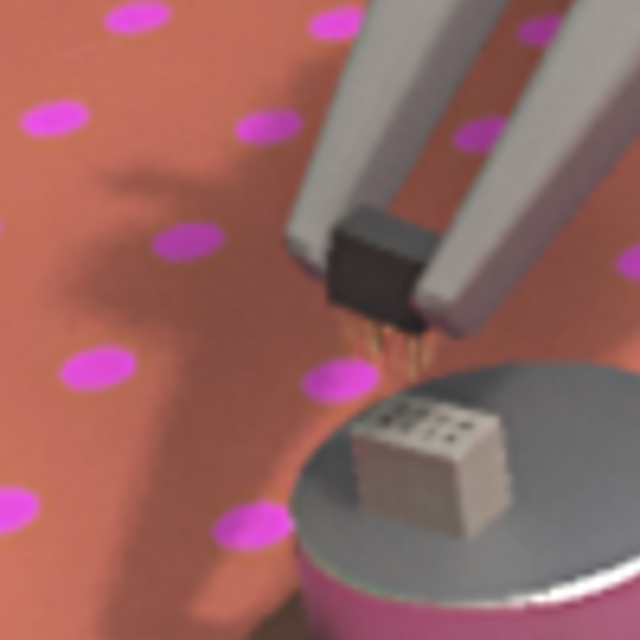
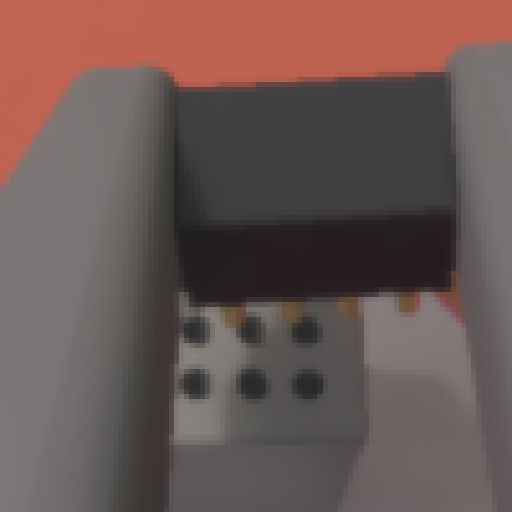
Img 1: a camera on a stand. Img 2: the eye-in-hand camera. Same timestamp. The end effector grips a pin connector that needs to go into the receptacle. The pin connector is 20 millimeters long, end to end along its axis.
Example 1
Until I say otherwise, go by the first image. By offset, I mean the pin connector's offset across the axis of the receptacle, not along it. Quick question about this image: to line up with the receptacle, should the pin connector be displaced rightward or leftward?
It should be displaced rightward.

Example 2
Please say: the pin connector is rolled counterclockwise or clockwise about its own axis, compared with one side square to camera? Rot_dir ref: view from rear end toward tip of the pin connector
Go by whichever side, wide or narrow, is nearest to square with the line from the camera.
clockwise

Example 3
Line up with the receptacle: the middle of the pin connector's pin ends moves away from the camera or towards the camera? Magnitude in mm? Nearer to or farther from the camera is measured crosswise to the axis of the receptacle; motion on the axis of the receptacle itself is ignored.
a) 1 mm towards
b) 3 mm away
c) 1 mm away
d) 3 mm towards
d

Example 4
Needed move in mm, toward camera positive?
3 mm
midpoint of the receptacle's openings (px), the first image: [424, 423]
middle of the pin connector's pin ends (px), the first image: [385, 358]
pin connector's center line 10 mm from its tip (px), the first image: [389, 295]
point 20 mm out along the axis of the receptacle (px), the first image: [404, 297]
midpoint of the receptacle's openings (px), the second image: [225, 356]
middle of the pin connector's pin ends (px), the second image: [320, 281]
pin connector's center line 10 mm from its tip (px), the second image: [317, 218]
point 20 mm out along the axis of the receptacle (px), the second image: [266, 203]
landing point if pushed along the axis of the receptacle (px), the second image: [298, 350]
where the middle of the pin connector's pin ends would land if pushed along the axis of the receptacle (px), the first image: [394, 417]
